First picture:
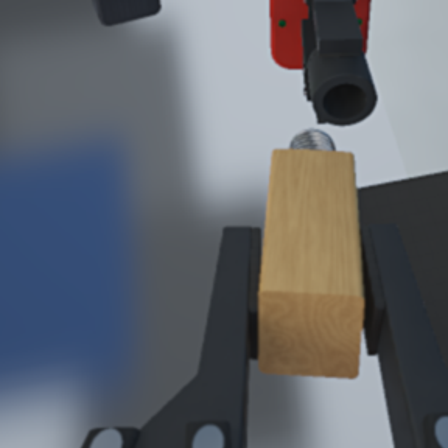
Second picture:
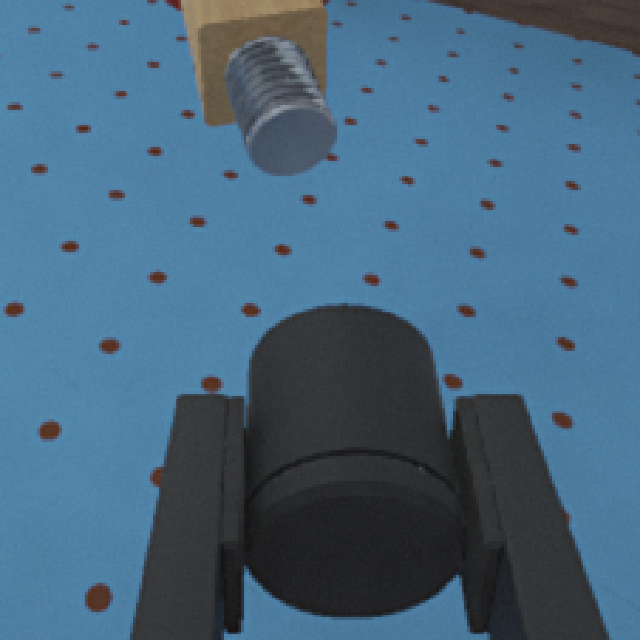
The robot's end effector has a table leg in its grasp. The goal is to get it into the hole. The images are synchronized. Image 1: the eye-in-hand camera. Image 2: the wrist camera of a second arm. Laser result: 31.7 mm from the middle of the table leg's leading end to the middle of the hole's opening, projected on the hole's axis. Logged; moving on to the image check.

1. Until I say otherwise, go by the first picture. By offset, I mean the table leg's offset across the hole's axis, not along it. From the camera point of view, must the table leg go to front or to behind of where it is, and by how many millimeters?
To behind, 8.7 mm

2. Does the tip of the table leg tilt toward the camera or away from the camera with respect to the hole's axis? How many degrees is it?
away, 14.4°

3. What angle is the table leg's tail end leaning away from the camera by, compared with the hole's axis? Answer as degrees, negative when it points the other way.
-14.4

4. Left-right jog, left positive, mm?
-14.2 mm

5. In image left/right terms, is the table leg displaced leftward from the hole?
Yes

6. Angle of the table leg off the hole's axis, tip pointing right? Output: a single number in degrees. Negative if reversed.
+2.7

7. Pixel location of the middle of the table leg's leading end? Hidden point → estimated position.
(312, 149)

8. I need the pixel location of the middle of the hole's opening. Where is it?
(344, 101)

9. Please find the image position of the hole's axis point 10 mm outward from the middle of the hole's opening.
(348, 118)

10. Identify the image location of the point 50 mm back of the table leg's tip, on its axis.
(310, 264)

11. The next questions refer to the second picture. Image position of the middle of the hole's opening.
(341, 368)

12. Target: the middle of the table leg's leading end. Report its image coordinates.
(293, 142)

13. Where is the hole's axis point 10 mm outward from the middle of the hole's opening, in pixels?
(337, 313)

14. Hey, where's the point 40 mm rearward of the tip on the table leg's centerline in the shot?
(243, 11)

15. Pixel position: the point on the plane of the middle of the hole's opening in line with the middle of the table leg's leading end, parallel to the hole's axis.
(297, 289)

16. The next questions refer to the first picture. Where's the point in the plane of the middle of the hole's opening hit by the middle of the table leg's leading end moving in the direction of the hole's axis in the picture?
(306, 89)
